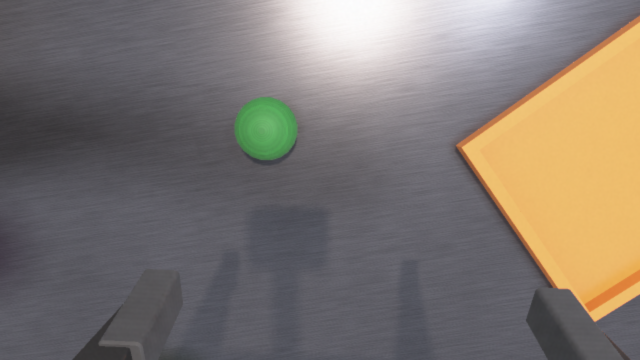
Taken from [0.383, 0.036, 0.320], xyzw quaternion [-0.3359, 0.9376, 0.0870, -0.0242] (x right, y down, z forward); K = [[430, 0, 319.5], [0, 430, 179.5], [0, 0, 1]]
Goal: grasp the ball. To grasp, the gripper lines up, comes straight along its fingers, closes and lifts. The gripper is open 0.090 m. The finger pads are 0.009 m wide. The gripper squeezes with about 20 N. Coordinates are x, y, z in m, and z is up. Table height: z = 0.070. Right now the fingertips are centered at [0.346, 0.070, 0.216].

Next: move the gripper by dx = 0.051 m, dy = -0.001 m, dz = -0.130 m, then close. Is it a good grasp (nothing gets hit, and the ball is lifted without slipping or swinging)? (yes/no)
yes
